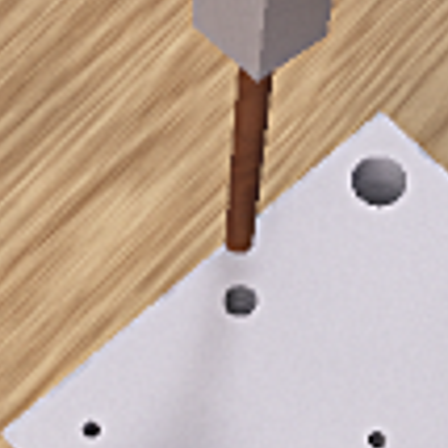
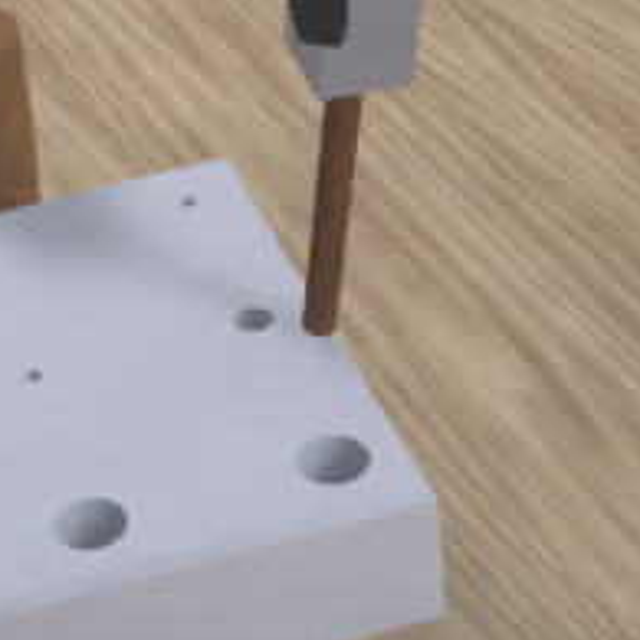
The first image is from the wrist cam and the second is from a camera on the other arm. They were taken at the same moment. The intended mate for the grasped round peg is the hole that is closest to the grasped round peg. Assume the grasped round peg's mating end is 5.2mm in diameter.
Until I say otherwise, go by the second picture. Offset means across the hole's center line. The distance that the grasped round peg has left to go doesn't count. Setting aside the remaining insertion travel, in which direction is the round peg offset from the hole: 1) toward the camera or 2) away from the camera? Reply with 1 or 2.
1
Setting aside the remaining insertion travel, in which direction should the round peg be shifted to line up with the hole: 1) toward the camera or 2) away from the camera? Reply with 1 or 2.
2
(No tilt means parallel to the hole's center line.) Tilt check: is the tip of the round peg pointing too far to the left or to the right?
left
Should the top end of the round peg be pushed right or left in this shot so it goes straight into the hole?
Left.
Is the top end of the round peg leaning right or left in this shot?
Right.
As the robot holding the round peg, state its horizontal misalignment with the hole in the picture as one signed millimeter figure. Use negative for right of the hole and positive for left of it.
-10 mm
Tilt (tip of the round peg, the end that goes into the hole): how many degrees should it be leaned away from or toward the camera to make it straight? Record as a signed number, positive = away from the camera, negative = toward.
-9°
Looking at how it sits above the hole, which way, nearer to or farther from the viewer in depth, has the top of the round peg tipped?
Toward the viewer
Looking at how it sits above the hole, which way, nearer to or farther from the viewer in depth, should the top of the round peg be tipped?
Away from the viewer
